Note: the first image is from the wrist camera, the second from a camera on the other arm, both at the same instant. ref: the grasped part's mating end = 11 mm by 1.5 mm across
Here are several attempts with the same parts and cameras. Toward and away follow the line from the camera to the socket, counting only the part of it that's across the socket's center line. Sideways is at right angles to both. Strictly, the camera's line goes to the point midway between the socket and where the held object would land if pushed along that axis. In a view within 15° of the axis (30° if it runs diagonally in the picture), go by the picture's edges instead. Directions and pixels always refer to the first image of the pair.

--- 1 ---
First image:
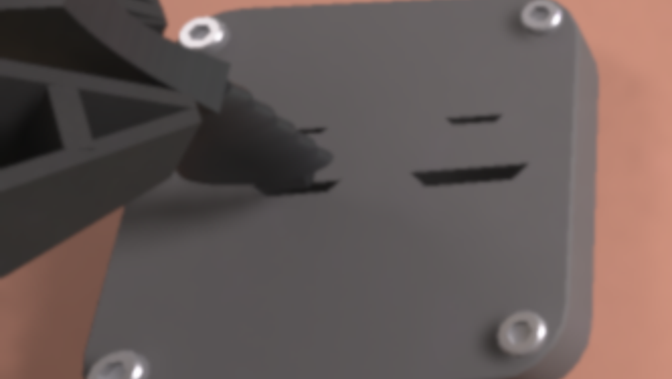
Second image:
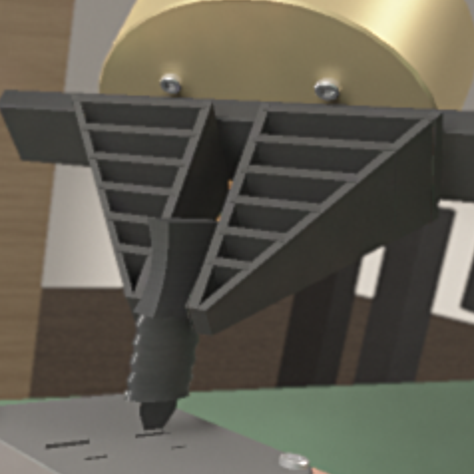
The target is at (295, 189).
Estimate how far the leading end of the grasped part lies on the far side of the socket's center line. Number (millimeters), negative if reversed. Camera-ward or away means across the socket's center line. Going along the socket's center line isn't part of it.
-0.1
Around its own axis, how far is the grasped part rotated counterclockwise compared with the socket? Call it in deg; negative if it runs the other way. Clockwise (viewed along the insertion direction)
0

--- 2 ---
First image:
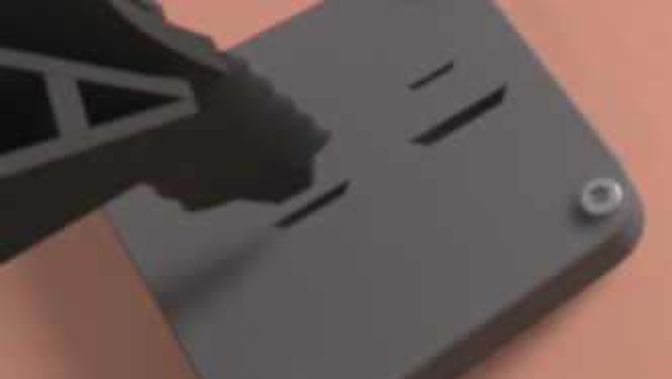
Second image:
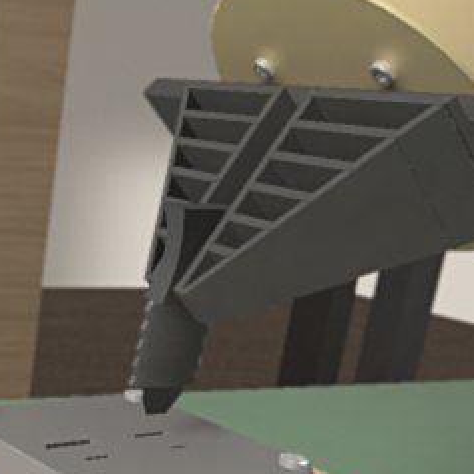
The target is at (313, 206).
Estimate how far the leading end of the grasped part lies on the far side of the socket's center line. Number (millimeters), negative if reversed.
0.0
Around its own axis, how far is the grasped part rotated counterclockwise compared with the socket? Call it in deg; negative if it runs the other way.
-3

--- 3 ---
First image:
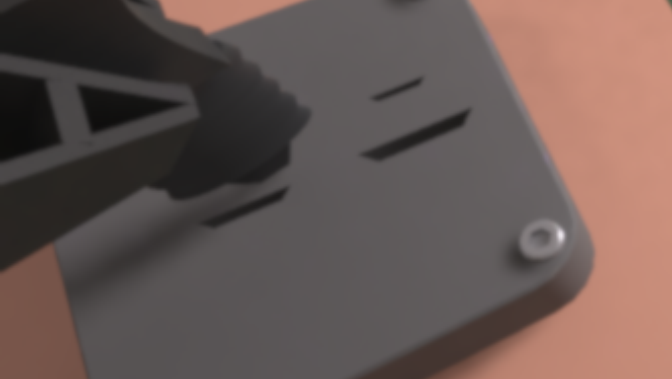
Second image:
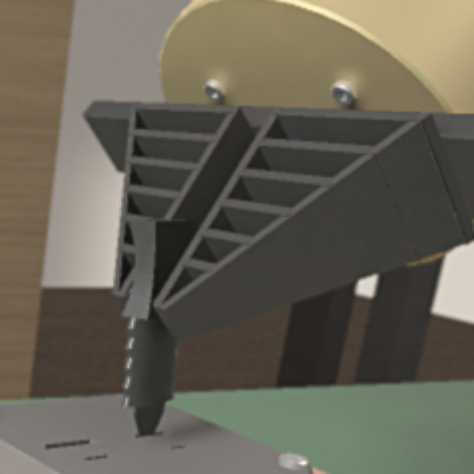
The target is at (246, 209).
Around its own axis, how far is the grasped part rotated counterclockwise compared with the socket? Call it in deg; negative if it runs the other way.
14
